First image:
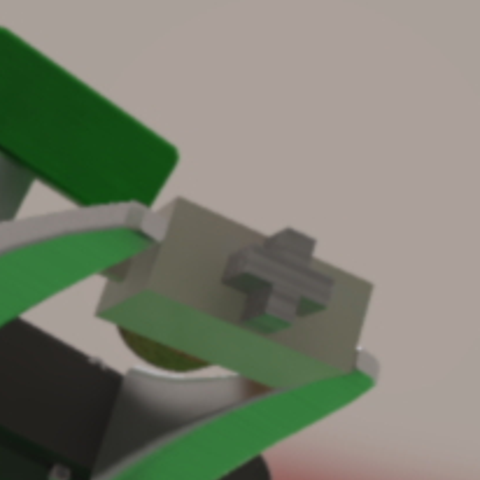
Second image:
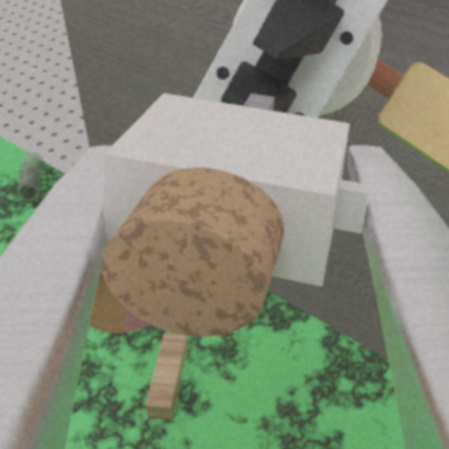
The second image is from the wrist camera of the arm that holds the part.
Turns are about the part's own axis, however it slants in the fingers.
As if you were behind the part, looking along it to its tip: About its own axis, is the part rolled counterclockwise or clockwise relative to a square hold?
clockwise
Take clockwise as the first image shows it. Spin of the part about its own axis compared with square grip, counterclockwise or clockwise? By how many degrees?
counterclockwise, 5 degrees
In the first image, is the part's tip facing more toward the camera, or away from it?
toward
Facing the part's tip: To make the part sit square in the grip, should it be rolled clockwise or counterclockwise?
clockwise
